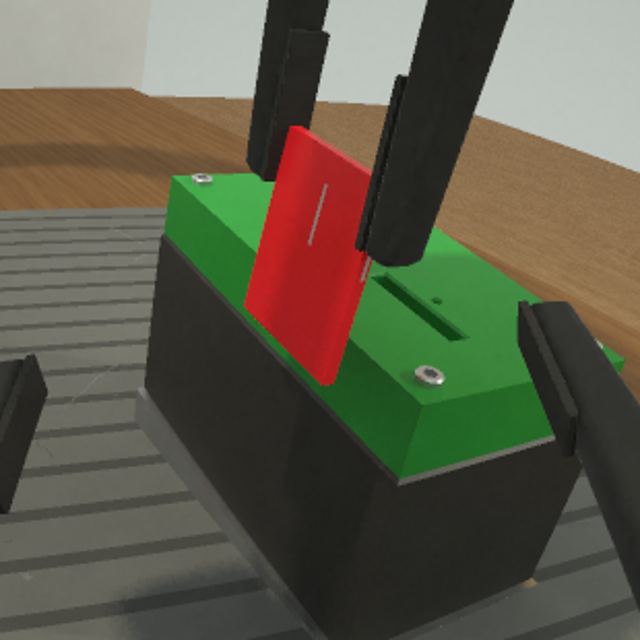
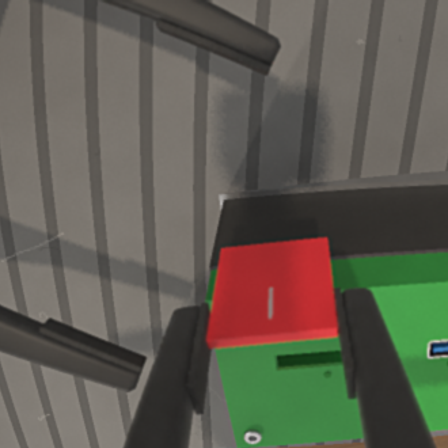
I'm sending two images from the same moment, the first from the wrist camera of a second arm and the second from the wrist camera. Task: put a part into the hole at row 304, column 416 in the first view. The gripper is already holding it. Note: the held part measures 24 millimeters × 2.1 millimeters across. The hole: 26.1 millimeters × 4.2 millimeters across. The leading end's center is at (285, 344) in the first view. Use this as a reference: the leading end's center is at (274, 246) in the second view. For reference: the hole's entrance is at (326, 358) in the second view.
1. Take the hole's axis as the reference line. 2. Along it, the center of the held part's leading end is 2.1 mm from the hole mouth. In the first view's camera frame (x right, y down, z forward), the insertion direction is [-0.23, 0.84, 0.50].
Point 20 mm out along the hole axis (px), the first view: (443, 208)
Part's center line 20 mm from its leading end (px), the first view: (318, 228)
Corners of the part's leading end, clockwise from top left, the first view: (243, 307), (254, 306), (333, 385), (322, 386)
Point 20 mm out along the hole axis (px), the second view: (332, 411)
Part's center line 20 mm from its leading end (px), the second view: (273, 299)
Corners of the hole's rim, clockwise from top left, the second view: (276, 356), (375, 348), (375, 360), (278, 368)
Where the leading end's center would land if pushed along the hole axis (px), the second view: (274, 242)
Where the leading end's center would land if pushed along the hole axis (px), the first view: (283, 355)

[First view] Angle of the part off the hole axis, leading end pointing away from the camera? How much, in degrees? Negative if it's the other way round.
-2

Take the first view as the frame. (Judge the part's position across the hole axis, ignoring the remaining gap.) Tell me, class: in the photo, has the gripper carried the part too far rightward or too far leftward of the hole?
It has carried it too far leftward.

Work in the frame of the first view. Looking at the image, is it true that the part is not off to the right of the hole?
Yes

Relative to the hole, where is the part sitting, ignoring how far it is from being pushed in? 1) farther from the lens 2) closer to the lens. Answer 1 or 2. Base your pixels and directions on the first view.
2

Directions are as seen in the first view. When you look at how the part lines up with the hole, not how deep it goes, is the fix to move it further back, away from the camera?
Yes

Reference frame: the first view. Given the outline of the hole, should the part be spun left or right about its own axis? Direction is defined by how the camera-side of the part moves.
Left

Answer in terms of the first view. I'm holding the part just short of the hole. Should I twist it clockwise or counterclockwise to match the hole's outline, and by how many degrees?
Clockwise, 2 degrees.

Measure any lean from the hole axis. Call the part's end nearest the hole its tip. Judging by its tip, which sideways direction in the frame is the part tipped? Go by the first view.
Left
